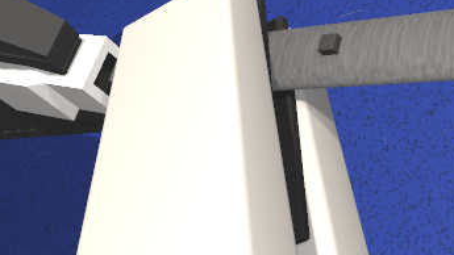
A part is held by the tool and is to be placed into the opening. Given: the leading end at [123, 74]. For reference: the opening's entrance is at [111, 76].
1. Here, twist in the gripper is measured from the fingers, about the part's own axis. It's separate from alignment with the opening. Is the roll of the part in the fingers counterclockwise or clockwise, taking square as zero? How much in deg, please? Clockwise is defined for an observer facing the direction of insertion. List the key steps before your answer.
Across its leading end, its midline runs from [118, 86] to [128, 61]
Square in the fingers, that would run from [118, 86] to [128, 61]
So it's rolled about 0°
=> 0°
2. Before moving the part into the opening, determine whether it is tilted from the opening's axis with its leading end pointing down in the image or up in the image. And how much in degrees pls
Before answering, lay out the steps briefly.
Leading end at [123, 74]
30 mm back along its center line: [286, 59]
If it were straight, that would be at [301, 97]
The difference has a component of 35.3 px up in the image
At about 8.35 px/mm, that's 35.3 / 8.35 = 4.2 mm
Its back end leans asin(4.2 / 30) = 8° that way, so its leading end points down in the image
=> 8° down
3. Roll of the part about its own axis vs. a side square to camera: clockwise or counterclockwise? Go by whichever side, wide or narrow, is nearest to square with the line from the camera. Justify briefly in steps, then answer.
Across its leading end, its midline runs from [118, 86] to [128, 61]
Square to the camera, that would run from [124, 87] to [122, 60]
So it's rolled about 32° clockwise
=> Clockwise
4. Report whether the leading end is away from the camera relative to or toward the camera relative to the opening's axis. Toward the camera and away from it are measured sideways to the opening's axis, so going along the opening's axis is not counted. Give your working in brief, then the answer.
Leading end at [123, 74], opening at [111, 76]
Gap along the axis ≈ 3.4 mm
Pushed straight in, it lands at [106, 71]
Its miss has a component of 5.6 px toward the camera
Scale that way ≈ 4.77 px/mm
Offset = 5.6 / 4.77 = 1.2 mm
=> Toward
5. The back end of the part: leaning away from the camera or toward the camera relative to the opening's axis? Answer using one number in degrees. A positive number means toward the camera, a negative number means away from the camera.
7
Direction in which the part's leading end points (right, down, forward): [-0.71, 0.16, 0.69]
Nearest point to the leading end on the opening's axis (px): [128, 78]
